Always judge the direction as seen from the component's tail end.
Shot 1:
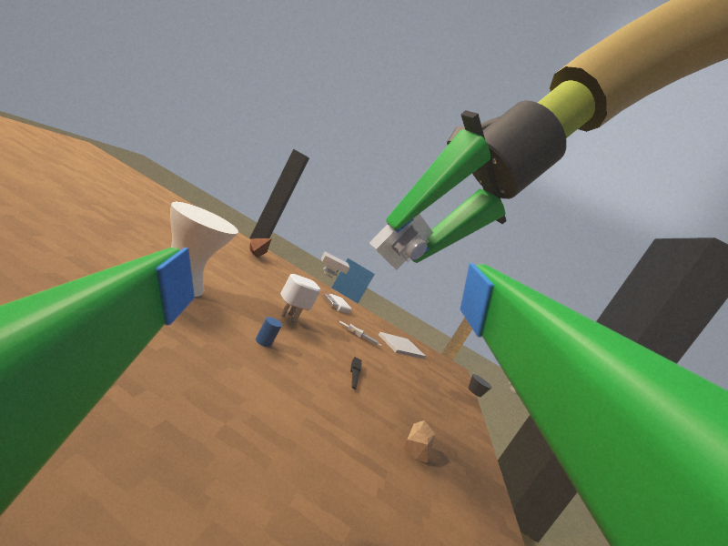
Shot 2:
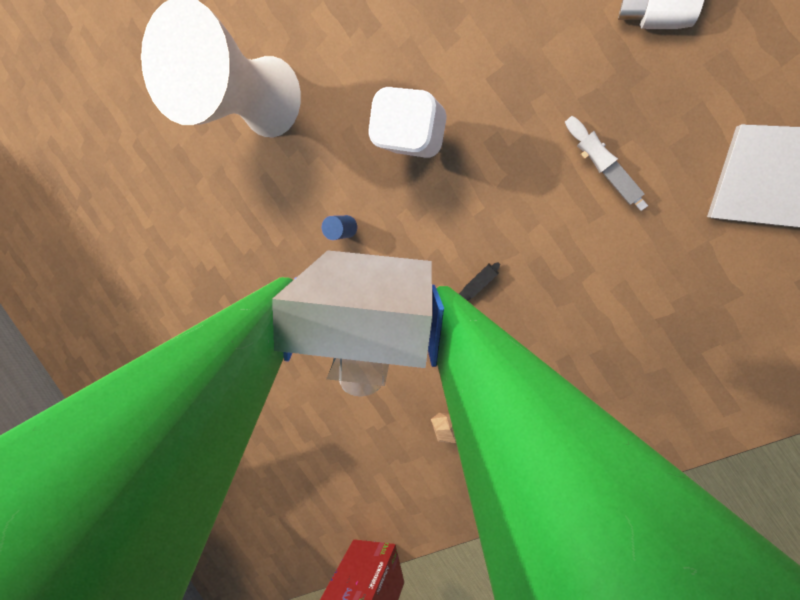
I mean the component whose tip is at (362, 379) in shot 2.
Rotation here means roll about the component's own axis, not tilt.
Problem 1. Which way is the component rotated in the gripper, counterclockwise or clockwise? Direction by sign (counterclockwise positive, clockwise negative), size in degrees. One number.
-7
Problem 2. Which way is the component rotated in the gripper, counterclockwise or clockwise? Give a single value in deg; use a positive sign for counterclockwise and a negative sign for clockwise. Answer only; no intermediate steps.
-7
